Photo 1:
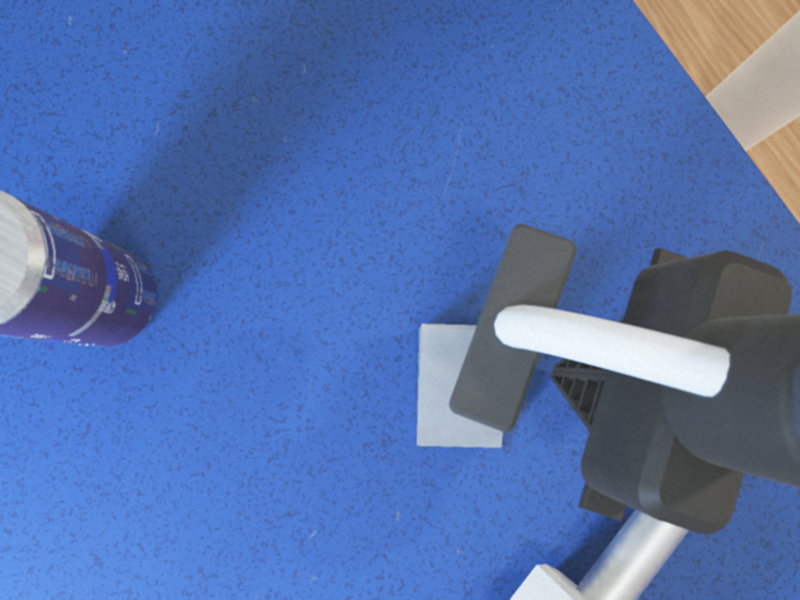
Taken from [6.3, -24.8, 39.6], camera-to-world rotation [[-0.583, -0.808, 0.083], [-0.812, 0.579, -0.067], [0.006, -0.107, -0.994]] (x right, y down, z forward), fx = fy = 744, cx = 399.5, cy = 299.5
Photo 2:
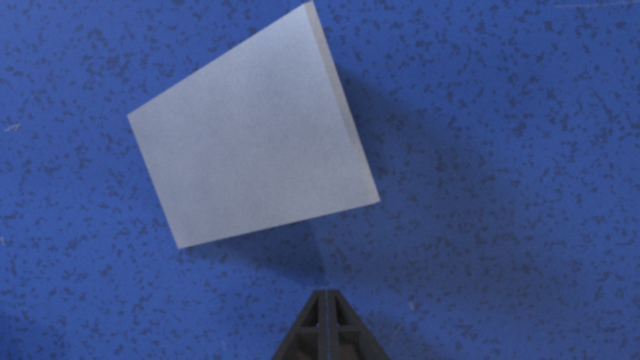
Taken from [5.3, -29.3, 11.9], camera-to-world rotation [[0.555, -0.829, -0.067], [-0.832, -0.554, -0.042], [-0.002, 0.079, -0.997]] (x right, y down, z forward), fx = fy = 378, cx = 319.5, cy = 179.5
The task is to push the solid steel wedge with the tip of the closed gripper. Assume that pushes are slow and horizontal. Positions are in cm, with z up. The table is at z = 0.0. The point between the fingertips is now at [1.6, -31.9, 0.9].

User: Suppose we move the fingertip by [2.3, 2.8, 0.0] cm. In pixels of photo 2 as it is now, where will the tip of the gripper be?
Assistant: [290, 185]

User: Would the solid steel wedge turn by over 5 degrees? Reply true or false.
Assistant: false

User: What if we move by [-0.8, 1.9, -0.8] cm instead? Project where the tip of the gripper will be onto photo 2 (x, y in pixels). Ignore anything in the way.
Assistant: [261, 279]

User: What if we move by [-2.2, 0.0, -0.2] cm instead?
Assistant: [286, 357]
